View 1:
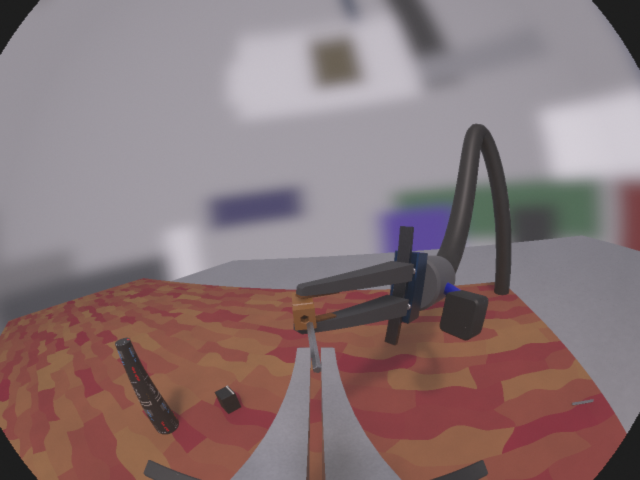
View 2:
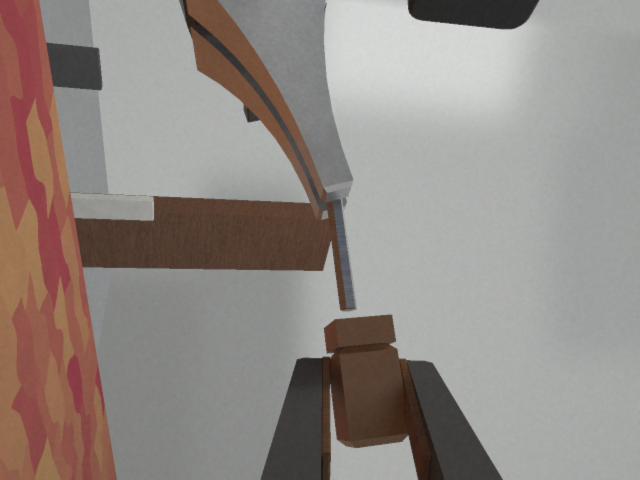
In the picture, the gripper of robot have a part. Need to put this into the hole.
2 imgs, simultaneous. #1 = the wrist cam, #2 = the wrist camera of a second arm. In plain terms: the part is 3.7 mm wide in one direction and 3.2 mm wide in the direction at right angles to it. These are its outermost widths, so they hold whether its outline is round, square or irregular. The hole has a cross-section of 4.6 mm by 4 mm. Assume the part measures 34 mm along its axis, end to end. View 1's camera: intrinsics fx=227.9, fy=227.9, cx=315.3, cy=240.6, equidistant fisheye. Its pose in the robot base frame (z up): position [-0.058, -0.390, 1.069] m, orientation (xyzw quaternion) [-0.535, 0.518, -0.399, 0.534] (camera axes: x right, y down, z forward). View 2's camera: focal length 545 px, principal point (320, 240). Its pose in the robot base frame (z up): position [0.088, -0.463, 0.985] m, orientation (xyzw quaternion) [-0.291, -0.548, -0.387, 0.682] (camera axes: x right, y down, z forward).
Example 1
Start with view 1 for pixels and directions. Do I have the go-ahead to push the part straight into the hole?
Not yet. Twist the part 4° clockwise, as seen from its tail end. Shift the part 2 mm to the left and 2 mm toward the viewer. Then push it straight in.
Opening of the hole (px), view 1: (304, 319)
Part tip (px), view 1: (309, 324)
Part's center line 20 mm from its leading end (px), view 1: (313, 347)
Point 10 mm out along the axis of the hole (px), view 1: (306, 329)
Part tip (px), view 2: (348, 310)
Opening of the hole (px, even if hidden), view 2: (356, 321)
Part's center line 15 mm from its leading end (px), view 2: (339, 240)
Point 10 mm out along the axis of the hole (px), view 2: (350, 274)
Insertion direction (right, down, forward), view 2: [0.11, 0.95, -0.29]
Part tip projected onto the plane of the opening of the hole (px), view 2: (350, 320)
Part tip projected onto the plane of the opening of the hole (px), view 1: (309, 322)
